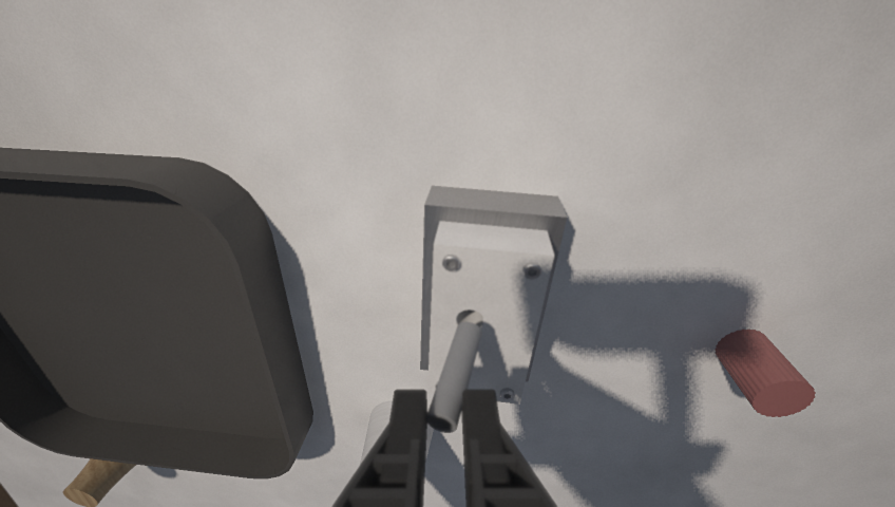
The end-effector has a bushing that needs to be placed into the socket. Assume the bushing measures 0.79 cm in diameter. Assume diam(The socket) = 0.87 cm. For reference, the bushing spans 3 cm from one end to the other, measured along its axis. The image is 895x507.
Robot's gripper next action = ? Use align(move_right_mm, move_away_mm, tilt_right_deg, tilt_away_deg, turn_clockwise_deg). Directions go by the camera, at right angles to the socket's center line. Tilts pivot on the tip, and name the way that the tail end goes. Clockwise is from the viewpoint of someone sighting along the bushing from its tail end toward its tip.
align(-0.1, 3.2, 10, -7, 0)
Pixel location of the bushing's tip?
(469, 331)
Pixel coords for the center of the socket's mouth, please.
(469, 320)
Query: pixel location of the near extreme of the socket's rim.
(470, 310)
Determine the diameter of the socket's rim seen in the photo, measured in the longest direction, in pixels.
27
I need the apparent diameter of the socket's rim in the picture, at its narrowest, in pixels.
21
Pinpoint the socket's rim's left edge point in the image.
(456, 319)
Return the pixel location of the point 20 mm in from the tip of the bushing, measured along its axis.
(452, 387)
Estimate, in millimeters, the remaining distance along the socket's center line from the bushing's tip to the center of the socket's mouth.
8.6 mm
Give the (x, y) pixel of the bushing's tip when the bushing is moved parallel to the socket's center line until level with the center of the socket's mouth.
(470, 313)
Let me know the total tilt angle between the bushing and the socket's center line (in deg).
12
